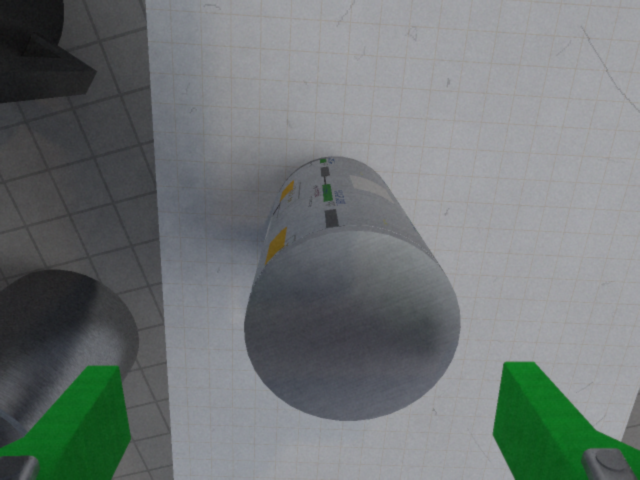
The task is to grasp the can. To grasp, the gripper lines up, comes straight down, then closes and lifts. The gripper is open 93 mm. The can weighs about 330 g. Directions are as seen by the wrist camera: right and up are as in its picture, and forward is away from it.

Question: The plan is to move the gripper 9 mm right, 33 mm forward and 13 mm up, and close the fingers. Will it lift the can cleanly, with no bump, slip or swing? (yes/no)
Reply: yes
